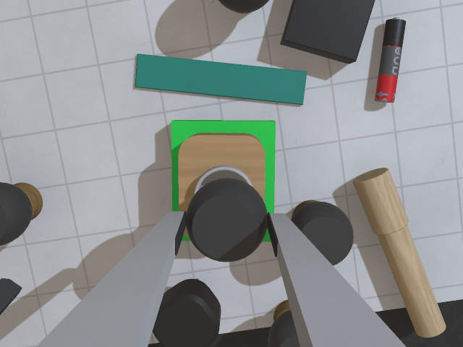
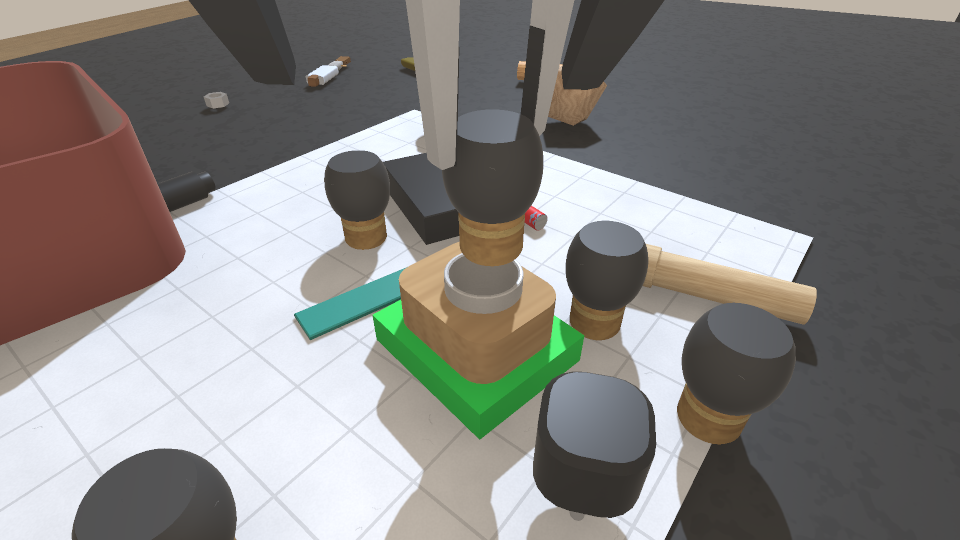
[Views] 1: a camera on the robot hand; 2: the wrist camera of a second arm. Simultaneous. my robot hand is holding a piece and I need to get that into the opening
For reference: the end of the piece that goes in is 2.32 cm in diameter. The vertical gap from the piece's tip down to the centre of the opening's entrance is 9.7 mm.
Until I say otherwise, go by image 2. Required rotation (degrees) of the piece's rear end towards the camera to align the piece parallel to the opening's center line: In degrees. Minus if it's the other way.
-1

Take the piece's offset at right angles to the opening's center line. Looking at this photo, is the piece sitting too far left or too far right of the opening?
It's sitting too far right.

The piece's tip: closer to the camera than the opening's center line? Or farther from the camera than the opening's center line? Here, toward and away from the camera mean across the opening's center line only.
Farther

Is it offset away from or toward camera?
Away
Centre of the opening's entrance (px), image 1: (224, 197)
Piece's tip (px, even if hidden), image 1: (230, 201)
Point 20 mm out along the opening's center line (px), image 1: (222, 205)
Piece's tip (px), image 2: (491, 247)
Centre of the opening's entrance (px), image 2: (483, 271)
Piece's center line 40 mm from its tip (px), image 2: (492, 146)
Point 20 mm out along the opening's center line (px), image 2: (484, 227)
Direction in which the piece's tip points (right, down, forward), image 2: [0.00, 0.77, 0.63]
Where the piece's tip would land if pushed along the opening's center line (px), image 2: (490, 268)
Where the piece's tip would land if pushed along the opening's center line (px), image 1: (230, 197)
